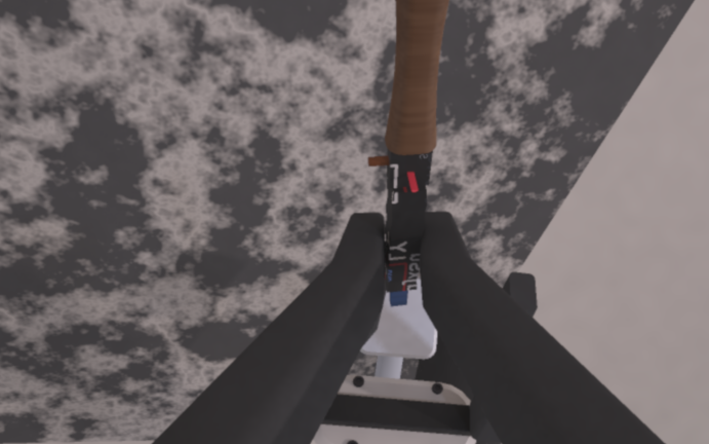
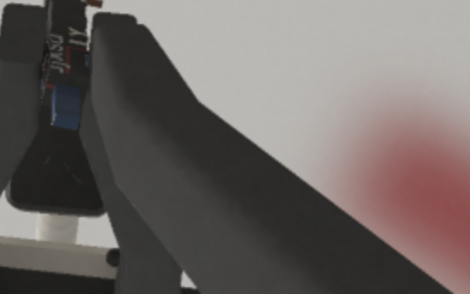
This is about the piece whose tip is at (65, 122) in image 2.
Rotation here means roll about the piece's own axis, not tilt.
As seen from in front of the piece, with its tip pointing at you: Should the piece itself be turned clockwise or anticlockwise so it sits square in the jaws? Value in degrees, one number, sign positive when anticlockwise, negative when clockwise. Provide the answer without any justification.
8
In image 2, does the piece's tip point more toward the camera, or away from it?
toward
